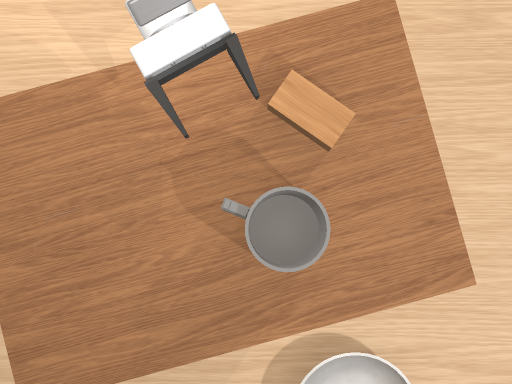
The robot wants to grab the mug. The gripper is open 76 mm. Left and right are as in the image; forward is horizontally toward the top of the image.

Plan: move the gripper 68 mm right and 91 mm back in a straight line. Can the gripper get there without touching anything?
No.
